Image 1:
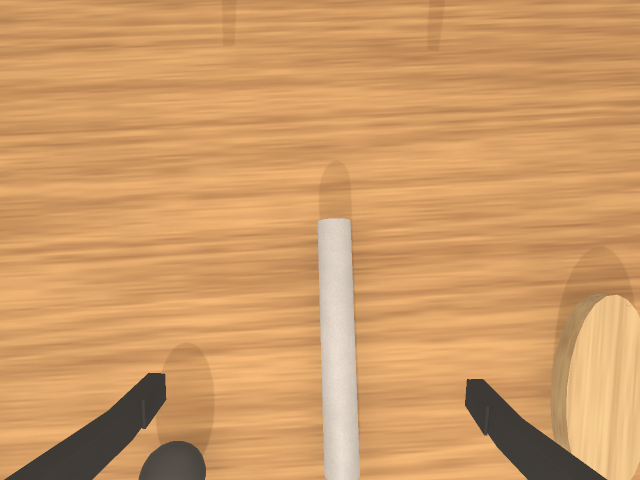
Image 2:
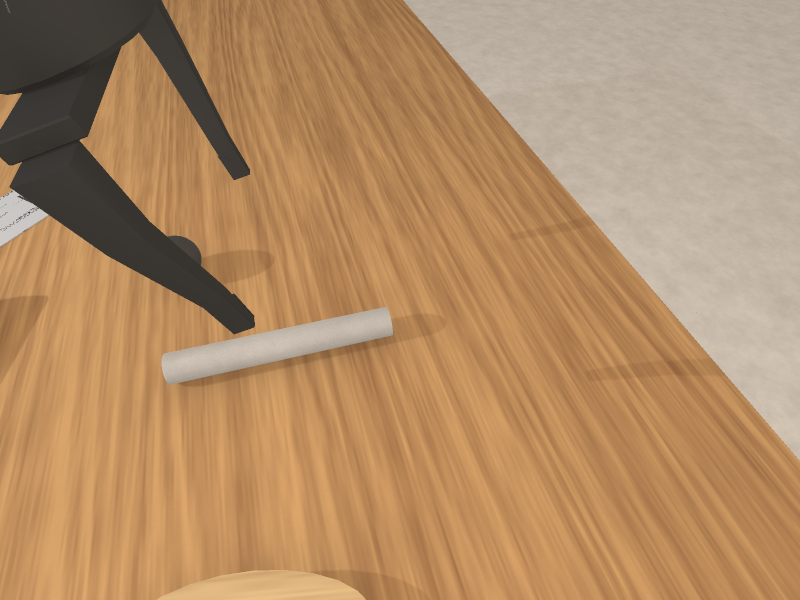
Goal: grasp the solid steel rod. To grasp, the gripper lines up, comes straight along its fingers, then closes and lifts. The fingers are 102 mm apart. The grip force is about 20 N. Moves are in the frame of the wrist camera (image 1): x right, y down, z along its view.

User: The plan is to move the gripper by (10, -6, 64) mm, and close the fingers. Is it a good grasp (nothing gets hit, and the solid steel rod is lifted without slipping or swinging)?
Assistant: No.
